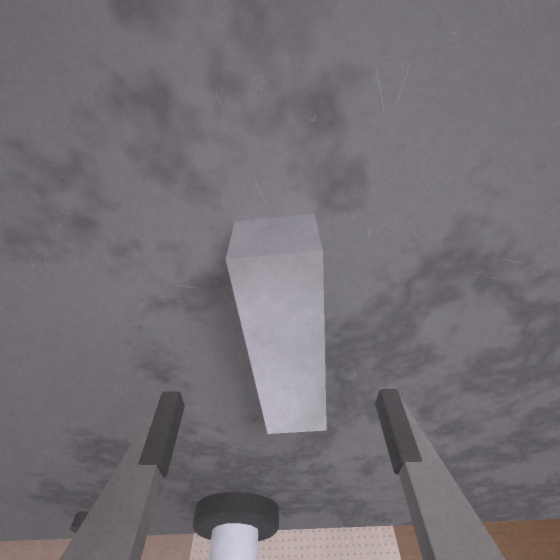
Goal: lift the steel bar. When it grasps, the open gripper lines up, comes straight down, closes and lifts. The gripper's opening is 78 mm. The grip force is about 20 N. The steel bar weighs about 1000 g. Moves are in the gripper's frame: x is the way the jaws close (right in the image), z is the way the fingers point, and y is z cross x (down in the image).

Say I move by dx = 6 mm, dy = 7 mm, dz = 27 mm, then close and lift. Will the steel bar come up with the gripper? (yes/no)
yes
